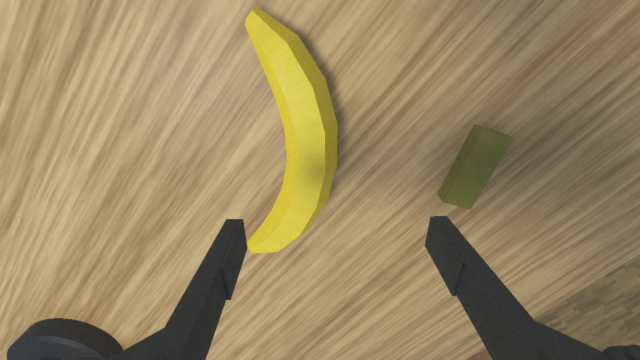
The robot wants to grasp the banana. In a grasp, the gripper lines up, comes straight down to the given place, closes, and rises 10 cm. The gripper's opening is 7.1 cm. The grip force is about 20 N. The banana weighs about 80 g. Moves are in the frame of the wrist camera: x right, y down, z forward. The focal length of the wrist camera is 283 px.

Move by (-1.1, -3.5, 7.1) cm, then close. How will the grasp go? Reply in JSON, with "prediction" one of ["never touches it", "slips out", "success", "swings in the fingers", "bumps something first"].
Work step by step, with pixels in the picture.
Open fingertips: (256, 157) and (367, 156)
Their height above the table: 0.9 cm
Way in: clear.
The fingers overlap it by 1.8 cm from their tips.
Width at the pads: 3.2 cm
Once gripped, the pads press on it about 5° from head-on.
Weight: about 80 g
Center of mass: (297, 160), 0.9 cm horizontally from the middle of where it's gripped
The pads can hold that.
Answer: {"prediction": "success"}

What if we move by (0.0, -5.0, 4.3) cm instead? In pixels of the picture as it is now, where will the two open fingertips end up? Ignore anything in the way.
(266, 126) and (397, 124)

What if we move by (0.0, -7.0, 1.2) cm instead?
(253, 66) and (416, 65)
